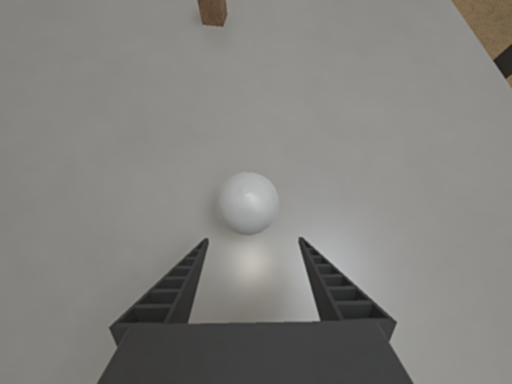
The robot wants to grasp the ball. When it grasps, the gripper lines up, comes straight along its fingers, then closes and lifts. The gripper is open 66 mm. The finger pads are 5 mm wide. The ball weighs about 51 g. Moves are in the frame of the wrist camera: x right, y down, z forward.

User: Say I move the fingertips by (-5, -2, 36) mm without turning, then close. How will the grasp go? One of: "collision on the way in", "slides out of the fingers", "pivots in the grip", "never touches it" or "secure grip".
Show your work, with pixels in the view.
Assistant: Open fingertips: (212, 229) and (284, 228)
Their height above the table: 10 mm
Way in: clear.
The fingers overlap it by 14 mm from their tips.
They meet a corner or a slope.
That's too steep for friction to hold.
Answer: slides out of the fingers
